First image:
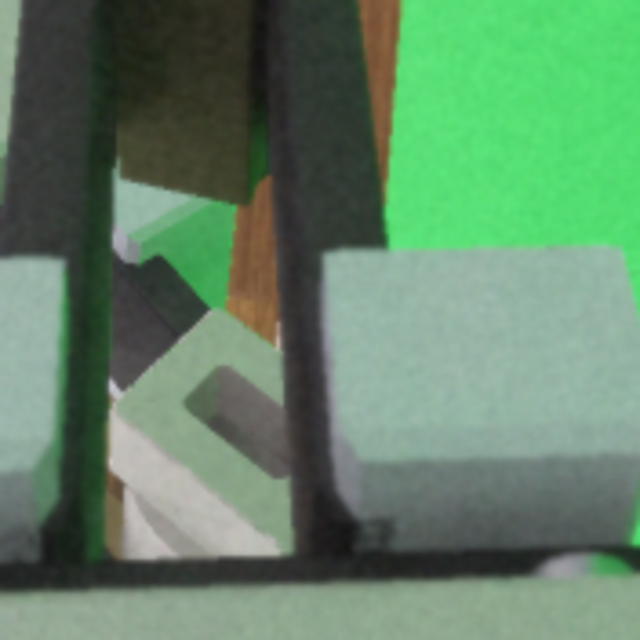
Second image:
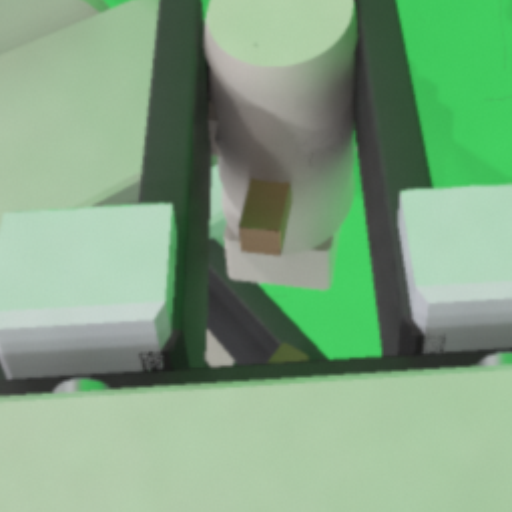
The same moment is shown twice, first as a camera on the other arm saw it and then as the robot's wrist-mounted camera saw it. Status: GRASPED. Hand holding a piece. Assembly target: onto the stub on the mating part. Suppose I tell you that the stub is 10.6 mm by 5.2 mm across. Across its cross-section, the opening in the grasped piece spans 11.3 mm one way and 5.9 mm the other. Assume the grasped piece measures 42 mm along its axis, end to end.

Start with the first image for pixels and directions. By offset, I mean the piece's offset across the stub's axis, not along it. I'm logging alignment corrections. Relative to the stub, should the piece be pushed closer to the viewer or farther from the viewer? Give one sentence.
It should be pushed farther from the viewer.

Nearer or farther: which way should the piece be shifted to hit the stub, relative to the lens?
Farther

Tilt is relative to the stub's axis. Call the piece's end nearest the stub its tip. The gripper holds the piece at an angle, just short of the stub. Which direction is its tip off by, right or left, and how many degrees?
Right, 4 degrees

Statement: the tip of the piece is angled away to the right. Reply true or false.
true

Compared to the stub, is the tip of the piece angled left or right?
Right.

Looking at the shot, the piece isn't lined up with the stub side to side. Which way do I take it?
Left

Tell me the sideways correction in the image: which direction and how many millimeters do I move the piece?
Left, 4.6 mm
